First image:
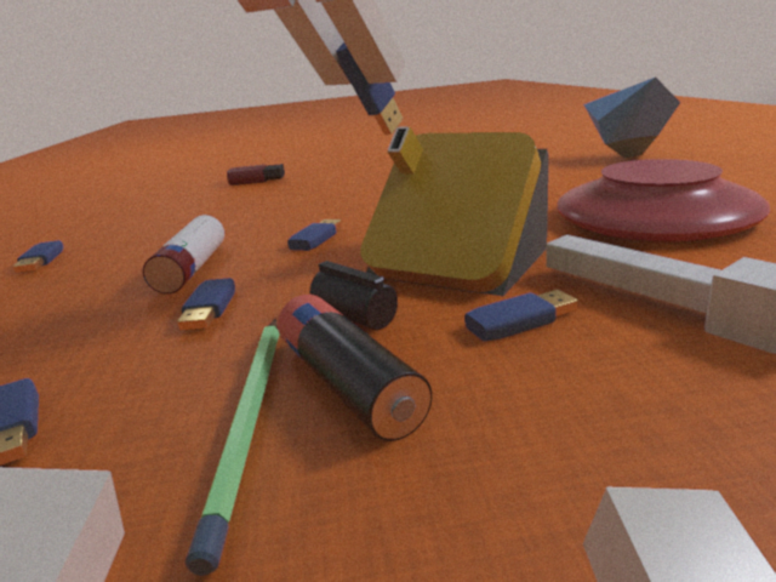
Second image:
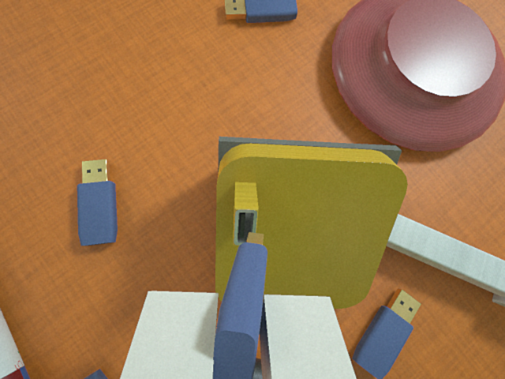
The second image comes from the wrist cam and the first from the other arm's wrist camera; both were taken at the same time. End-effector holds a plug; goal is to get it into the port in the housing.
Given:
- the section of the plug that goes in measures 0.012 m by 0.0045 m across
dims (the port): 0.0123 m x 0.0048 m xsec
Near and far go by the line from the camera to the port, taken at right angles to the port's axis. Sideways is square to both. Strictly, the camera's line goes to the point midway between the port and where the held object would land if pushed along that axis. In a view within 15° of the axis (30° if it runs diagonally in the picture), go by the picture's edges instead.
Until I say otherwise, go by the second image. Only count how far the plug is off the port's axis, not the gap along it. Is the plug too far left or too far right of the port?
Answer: right
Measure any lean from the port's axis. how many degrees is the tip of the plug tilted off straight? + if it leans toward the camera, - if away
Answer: -15°
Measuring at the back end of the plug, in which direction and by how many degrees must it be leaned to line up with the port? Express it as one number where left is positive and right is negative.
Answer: -7°
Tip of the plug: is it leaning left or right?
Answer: Right.
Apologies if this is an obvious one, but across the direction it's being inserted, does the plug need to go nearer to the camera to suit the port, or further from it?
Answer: nearer
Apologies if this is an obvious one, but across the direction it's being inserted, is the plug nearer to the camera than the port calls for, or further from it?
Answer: further
